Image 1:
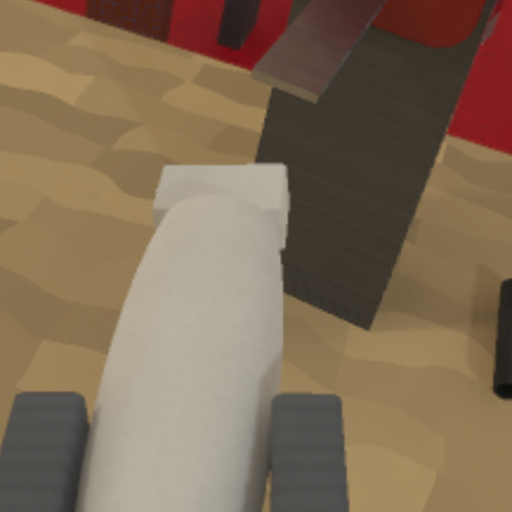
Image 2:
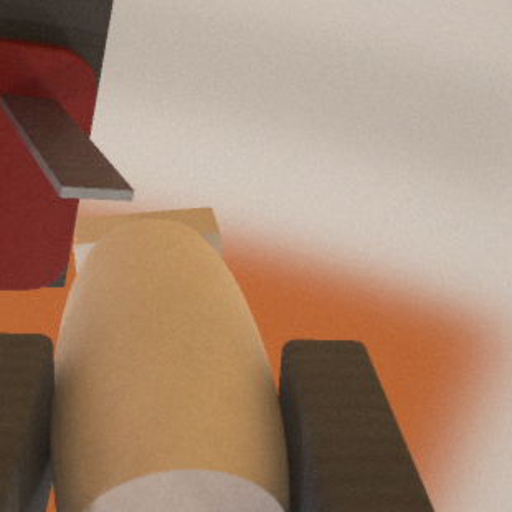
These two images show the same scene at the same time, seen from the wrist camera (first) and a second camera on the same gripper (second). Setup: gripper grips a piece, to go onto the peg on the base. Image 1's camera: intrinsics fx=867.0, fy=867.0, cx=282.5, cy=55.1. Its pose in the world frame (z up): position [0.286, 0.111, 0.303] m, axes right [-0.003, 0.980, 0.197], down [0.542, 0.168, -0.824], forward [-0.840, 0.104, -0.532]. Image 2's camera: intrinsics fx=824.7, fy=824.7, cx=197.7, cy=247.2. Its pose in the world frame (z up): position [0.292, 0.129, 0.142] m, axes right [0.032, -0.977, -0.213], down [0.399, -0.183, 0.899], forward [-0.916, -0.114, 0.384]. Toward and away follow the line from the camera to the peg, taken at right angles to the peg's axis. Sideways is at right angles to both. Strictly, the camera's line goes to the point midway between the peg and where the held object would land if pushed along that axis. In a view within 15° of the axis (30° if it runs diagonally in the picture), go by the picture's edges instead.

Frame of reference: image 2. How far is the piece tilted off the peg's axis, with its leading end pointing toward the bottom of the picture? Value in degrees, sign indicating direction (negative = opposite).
6

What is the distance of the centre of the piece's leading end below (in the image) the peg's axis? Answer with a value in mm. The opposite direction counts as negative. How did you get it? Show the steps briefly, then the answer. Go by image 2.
Leading end at [146, 238], peg at [98, 194]
Gap along the axis ≈ 30.1 mm
Pushed straight on, it lands at [95, 173]
Its miss has a component of 20.9 px toward the top of the picture
Scale that way ≈ 4.61 px/mm
Offset = 20.9 / 4.61 = 4.5 mm
=> -4.5

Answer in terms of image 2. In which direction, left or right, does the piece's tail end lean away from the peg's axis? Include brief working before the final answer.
Leading end at [146, 238]
50 mm back along its center line: [164, 406]
If it were straight, that would be at [290, 419]
The difference has a component of 121.6 px left
At about 8.14 px/mm, that's 121.6 / 8.14 = 14.9 mm
Its tail end leans asin(14.9 / 50) = 17° that way, so its leading end points right
=> left

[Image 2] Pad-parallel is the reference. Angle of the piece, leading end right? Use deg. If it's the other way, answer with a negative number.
-4

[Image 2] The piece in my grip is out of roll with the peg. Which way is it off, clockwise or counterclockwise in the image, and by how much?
Counterclockwise, by 15°.

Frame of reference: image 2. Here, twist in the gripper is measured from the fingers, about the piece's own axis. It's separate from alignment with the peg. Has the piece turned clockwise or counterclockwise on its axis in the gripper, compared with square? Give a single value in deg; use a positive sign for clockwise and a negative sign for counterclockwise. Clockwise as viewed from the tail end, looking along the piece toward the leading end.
-5

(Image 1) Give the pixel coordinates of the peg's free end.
[283, 86]

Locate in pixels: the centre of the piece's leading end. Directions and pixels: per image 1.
[227, 183]

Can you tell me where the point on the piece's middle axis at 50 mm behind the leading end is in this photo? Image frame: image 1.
[183, 428]

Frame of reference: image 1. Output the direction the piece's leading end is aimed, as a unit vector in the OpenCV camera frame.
[0.07, -0.55, 0.83]

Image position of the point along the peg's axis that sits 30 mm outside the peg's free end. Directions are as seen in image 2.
[149, 261]

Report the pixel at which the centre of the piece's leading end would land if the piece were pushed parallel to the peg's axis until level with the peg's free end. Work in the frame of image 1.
[285, 104]
